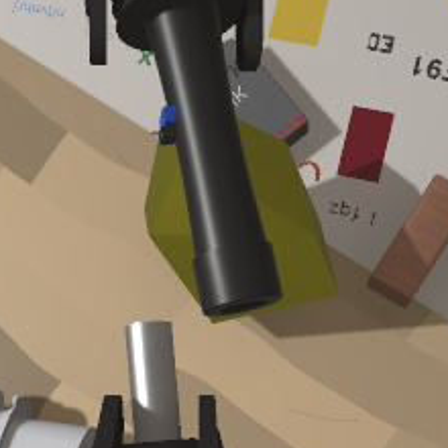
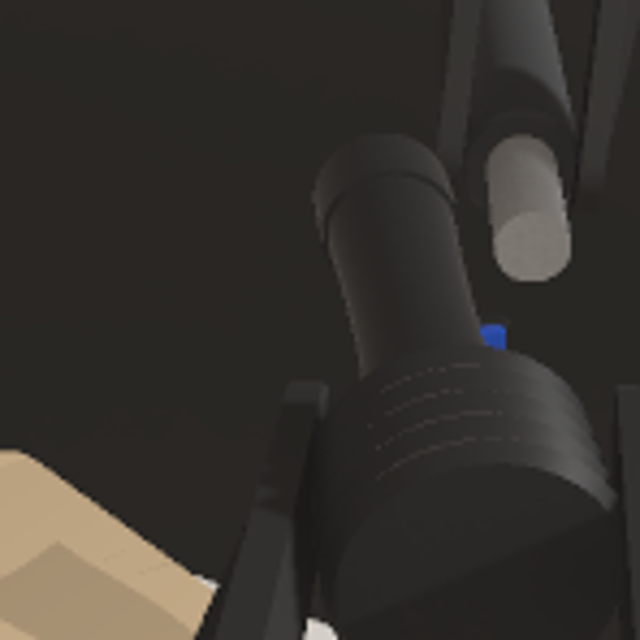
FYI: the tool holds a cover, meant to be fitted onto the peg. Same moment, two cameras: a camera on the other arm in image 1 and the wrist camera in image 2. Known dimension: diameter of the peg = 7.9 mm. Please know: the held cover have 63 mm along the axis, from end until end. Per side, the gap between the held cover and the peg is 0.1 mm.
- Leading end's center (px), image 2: (381, 195)
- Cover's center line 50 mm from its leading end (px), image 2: (454, 477)
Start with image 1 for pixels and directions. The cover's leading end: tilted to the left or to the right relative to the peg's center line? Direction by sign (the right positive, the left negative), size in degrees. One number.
7
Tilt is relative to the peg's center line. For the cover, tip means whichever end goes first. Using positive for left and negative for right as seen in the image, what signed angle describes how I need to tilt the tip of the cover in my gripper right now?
7°
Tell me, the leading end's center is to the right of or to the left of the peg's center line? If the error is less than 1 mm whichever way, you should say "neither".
Right
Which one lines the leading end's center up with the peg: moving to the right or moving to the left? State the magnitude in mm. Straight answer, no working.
Left, 15.9 mm
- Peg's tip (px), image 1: (148, 325)
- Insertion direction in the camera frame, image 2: [-0.08, -0.55, 0.83]
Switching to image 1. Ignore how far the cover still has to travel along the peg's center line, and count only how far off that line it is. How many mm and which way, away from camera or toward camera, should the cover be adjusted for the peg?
4.3 mm away from the camera.
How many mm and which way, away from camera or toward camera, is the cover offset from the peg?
4.3 mm toward the camera.
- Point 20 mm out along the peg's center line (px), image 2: (547, 344)
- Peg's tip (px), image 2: (533, 247)
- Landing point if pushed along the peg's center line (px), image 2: (382, 191)
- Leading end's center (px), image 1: (243, 306)
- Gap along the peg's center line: 0.9 mm
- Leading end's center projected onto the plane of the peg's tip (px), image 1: (243, 312)
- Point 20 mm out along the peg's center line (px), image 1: (138, 208)
